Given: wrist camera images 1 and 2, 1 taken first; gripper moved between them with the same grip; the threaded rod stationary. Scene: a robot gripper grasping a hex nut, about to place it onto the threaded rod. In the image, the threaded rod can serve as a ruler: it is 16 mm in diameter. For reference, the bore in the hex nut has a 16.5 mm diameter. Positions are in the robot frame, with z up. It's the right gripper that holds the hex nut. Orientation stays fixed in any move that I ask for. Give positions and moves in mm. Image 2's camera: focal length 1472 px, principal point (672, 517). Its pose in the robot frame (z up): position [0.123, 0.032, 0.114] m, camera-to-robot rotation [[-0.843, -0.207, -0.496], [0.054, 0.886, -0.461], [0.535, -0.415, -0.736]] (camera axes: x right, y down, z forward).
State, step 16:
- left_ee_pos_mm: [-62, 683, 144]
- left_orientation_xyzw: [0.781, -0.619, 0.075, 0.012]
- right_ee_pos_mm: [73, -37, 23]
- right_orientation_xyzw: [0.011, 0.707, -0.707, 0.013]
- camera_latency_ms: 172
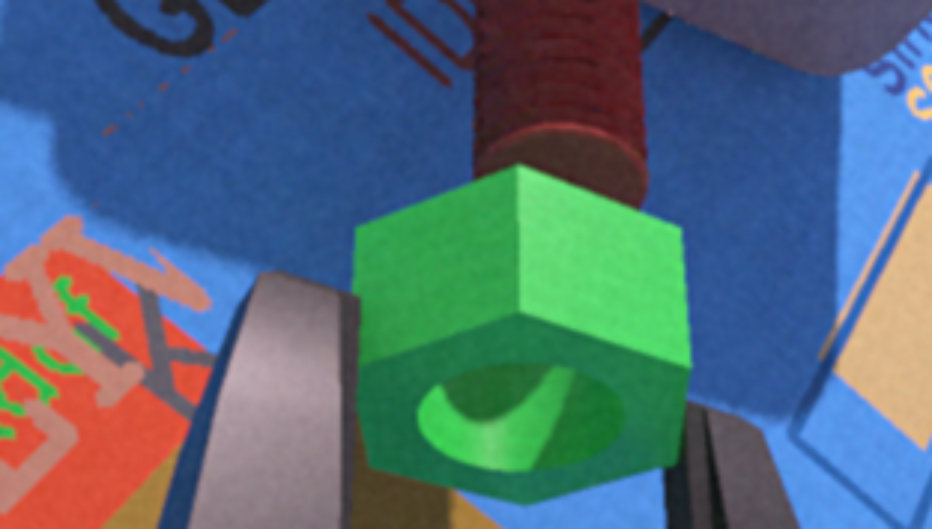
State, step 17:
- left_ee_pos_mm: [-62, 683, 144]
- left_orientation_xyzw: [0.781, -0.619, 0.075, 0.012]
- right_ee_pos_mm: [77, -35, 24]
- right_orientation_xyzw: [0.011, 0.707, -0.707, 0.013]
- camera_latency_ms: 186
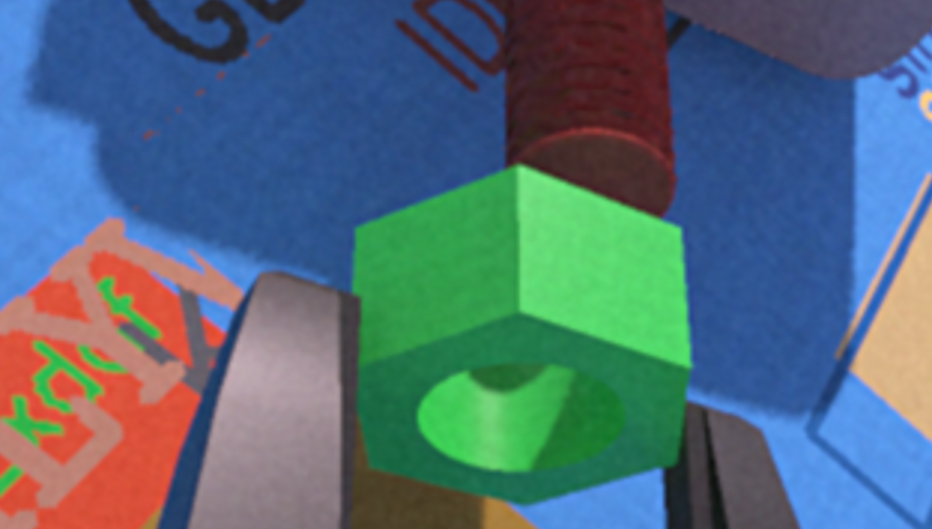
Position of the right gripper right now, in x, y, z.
[77, -35, 24]
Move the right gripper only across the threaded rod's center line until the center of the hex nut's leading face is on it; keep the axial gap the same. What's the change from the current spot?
[-7, 0, 0]
